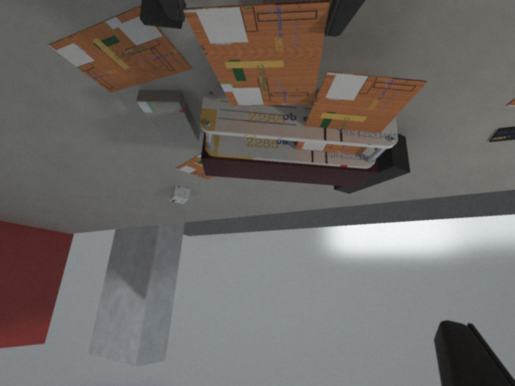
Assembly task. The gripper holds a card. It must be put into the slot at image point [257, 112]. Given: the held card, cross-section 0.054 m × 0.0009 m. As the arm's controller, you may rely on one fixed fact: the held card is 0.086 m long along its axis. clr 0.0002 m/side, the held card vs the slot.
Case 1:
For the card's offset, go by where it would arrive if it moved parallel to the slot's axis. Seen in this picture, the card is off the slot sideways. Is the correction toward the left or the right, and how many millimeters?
Toward the left, 8.4 mm
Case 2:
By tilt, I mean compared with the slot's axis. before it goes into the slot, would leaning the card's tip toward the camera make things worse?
no
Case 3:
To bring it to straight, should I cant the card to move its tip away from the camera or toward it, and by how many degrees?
Tip toward the camera, 13.8°
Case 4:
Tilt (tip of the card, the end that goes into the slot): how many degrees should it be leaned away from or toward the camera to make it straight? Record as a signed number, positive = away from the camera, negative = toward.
-13.8°
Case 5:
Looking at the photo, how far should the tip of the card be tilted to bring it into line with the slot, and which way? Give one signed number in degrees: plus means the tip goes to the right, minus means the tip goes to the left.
-9.4°
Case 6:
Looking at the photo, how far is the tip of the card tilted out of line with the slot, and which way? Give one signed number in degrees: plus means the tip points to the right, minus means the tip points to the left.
9.4°
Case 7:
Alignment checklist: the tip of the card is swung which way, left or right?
right
